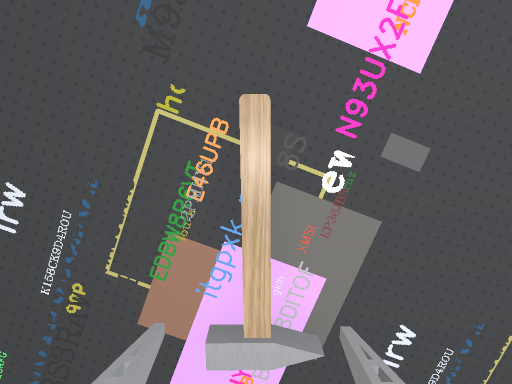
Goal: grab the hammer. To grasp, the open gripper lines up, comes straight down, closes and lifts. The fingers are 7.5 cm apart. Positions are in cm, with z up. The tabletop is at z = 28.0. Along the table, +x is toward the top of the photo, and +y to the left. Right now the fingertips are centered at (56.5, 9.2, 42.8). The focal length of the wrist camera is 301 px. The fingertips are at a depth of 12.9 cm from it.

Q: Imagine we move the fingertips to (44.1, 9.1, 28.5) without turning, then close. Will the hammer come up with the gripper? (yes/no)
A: no

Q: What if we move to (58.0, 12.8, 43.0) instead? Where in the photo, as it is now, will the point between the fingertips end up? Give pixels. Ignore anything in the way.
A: (165, 298)

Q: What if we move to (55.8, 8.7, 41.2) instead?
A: (262, 321)

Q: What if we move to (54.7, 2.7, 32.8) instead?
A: (338, 269)

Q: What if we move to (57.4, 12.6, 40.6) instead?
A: (184, 285)

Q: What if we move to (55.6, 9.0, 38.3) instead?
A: (257, 294)

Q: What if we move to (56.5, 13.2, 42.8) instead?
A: (157, 330)

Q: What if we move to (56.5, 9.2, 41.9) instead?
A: (252, 318)
